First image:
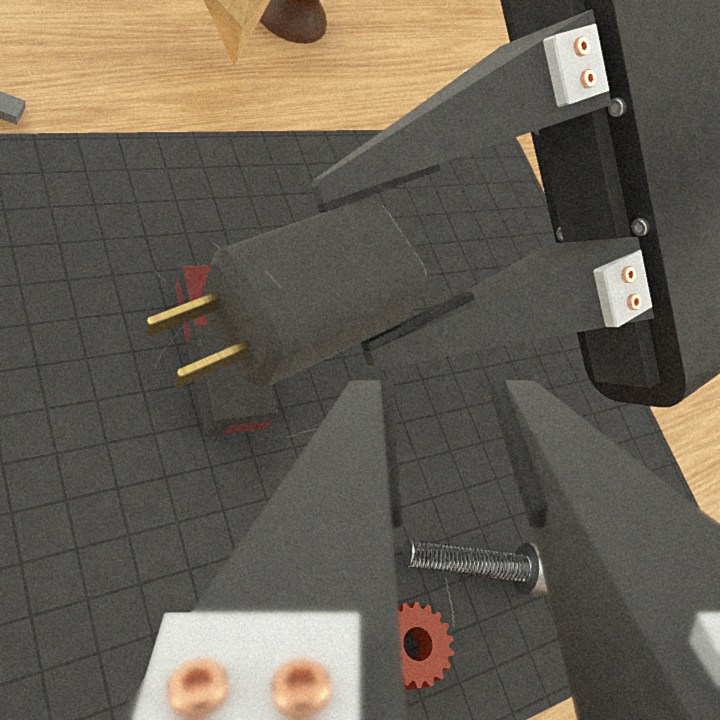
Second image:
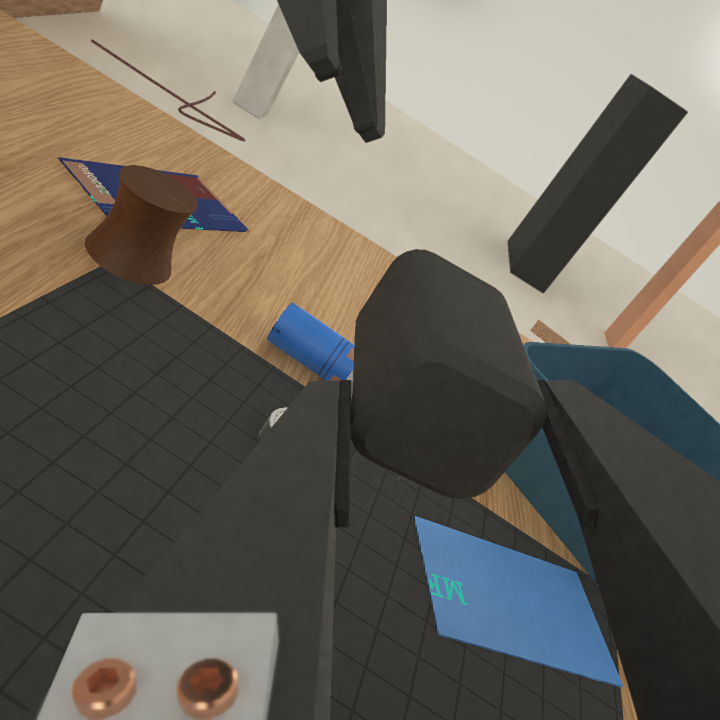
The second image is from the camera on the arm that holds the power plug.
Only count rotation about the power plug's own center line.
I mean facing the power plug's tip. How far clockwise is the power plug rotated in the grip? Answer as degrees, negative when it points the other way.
-30
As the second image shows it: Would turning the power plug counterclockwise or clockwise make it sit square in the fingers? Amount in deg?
Counterclockwise, 30°
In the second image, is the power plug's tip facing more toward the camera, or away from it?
Away
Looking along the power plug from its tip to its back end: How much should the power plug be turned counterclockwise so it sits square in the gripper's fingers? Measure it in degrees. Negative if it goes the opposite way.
-30
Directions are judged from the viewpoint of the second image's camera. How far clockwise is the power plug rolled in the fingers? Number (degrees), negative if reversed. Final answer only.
+30
